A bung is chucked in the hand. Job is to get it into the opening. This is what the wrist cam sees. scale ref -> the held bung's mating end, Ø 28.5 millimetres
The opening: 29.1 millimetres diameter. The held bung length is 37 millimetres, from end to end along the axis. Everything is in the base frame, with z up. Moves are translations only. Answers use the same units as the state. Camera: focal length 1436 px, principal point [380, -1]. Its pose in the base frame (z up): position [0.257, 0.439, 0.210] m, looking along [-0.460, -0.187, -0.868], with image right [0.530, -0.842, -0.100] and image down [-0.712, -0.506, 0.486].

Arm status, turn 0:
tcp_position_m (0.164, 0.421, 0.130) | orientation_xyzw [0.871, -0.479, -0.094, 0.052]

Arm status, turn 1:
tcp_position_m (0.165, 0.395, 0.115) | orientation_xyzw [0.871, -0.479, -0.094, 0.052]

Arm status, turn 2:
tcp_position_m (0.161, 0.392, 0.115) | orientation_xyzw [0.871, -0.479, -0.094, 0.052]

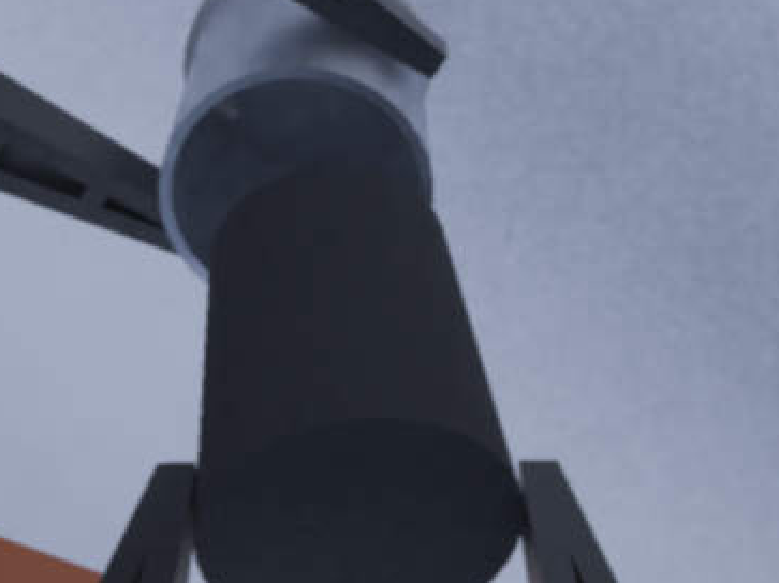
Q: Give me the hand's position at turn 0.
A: (0.164, 0.421, 0.130)
